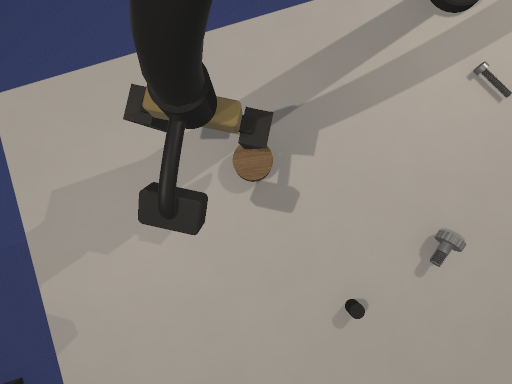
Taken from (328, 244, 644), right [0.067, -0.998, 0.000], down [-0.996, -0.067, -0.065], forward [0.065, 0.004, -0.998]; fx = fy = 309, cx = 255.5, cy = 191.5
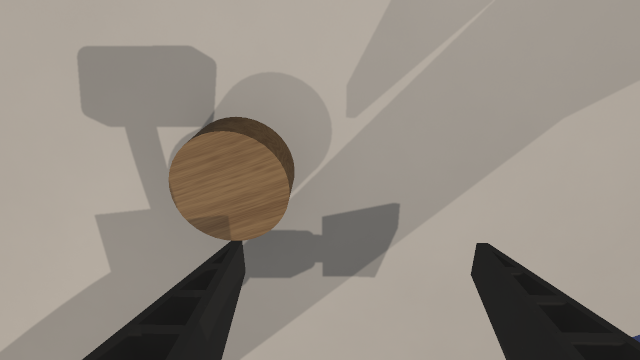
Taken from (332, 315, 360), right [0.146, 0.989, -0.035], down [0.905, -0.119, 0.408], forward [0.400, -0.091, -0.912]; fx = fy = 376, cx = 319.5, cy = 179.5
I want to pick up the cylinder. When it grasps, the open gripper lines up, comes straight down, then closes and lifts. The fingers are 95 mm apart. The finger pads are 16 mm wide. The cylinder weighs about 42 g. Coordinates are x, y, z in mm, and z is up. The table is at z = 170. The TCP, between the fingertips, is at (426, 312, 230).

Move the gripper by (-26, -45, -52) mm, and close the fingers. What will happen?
It's held firmly, and lifts cleanly.
